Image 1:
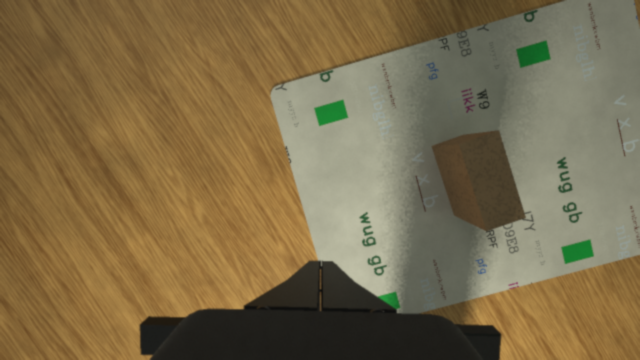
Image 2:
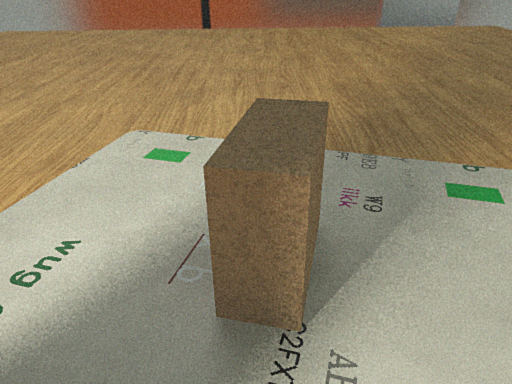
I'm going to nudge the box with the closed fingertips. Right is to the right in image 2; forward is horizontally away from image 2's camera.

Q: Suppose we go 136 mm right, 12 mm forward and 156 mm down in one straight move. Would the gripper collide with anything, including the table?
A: No
